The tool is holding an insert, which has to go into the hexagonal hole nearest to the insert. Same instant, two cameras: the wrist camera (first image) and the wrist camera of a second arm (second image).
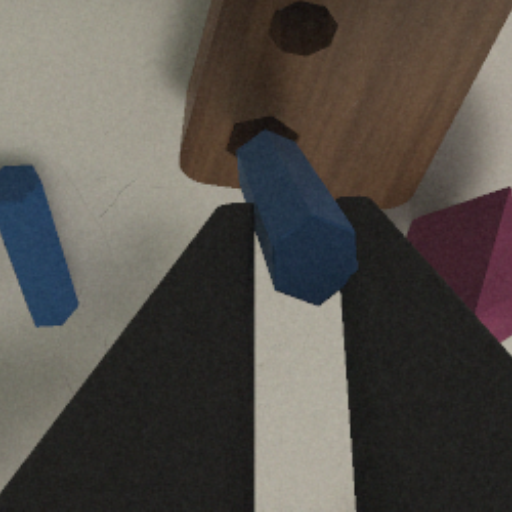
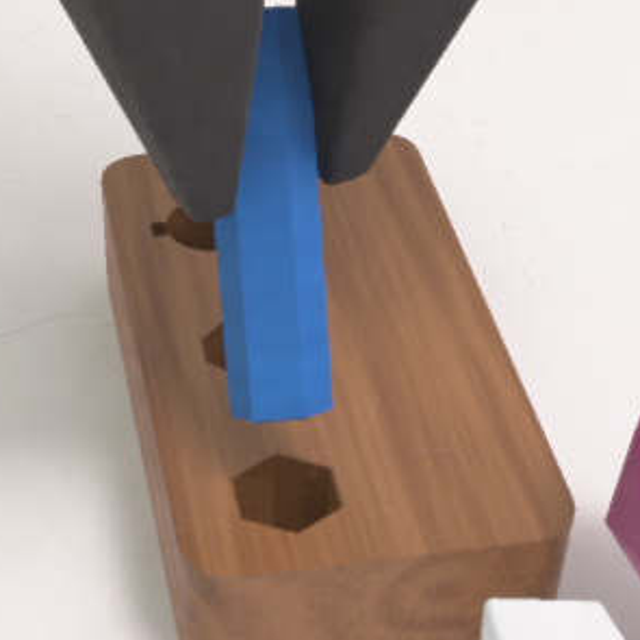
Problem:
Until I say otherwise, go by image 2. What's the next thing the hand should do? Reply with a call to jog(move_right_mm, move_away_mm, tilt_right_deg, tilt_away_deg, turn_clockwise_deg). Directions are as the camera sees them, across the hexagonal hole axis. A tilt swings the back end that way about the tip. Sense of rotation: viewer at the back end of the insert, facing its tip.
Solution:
jog(0.8, -3.7, 6, -31, 17)
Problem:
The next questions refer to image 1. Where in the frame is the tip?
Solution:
(267, 162)
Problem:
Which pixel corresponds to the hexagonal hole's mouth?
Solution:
(262, 143)
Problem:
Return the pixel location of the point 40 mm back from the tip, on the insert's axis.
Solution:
(312, 255)
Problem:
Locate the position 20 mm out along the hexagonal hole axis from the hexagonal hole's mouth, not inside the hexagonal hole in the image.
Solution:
(261, 235)
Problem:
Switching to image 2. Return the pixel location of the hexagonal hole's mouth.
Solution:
(286, 490)
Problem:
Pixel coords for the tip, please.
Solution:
(281, 414)
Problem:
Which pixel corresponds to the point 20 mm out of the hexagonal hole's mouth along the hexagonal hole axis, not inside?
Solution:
(291, 349)
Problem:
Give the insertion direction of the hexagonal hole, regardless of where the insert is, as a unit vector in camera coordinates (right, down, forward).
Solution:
[0.01, 0.67, 0.75]
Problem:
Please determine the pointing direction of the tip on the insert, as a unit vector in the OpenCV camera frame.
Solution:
[0.09, 0.95, 0.29]
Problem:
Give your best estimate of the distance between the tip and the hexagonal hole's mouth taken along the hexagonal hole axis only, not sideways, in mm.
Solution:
8.0 mm
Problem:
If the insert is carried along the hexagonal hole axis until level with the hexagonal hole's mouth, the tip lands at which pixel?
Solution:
(279, 468)
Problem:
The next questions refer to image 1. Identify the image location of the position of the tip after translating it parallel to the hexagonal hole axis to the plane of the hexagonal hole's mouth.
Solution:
(267, 128)
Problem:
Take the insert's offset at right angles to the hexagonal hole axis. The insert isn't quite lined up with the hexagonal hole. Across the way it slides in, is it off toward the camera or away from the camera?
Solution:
toward
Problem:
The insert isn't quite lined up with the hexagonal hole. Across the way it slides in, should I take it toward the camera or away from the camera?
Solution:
away
